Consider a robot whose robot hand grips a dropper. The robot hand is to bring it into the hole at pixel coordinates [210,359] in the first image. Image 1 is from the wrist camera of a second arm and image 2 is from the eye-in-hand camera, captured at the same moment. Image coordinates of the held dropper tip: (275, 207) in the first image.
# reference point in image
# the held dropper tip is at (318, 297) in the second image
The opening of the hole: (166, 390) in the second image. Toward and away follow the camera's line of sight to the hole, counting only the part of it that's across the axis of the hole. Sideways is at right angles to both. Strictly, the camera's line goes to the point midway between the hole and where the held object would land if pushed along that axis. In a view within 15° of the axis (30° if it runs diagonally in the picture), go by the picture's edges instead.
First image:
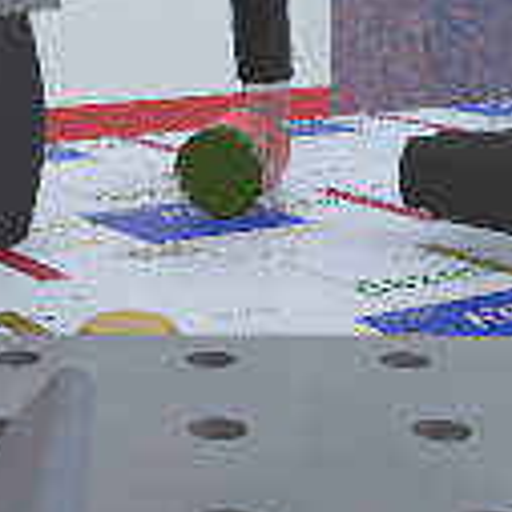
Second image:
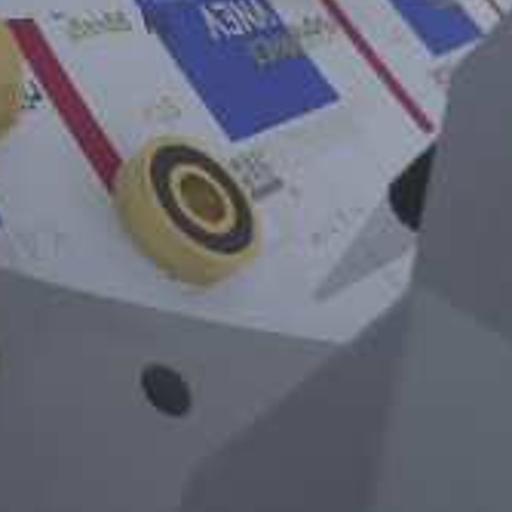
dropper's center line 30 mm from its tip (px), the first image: (262, 41)
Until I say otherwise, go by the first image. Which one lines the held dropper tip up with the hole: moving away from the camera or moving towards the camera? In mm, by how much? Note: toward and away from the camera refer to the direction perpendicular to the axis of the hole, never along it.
towards, 6.6 mm
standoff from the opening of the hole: 25.6 mm
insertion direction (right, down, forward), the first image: [0.00, 1.00, -0.01]
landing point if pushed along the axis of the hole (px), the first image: (274, 349)
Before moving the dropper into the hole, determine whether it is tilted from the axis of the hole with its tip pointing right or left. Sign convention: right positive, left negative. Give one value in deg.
+5
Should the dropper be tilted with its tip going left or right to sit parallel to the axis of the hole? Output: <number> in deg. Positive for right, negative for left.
-5
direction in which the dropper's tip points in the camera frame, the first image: [0.07, 1.00, -0.07]
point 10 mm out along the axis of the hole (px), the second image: (206, 364)
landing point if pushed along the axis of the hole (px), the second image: (215, 366)
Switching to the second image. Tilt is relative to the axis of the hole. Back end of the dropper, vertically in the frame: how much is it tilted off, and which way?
5°, up
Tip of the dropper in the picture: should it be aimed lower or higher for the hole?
higher
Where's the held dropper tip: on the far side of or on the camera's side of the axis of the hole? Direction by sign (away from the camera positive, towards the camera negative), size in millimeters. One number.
+13.1
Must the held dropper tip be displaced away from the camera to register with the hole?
no
